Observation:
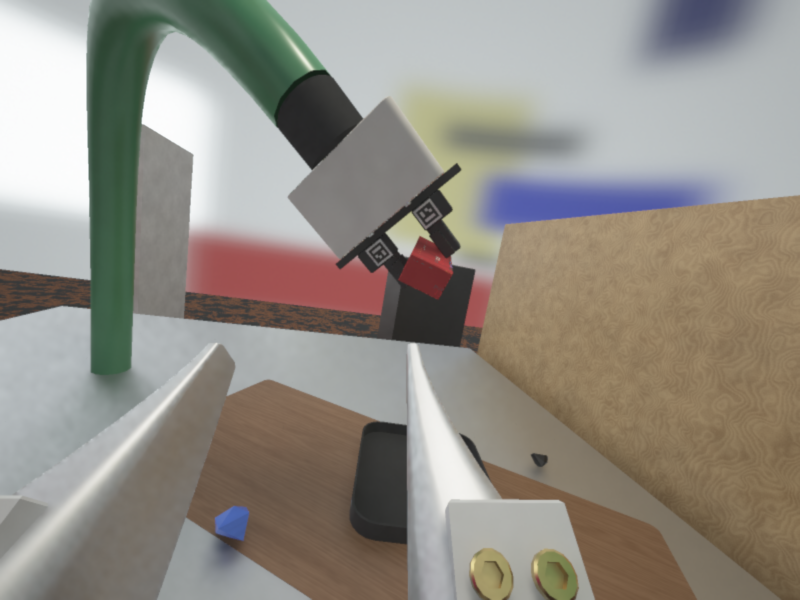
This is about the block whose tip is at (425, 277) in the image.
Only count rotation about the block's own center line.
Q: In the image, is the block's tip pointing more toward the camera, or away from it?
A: Toward
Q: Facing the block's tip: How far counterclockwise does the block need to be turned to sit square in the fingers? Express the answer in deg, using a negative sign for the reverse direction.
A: -26
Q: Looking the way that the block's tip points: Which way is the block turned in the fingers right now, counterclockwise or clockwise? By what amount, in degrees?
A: Clockwise, 26°
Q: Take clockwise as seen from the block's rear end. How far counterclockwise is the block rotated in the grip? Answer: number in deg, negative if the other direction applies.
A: -26
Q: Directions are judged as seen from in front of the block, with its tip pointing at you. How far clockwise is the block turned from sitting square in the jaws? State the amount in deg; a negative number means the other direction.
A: -26
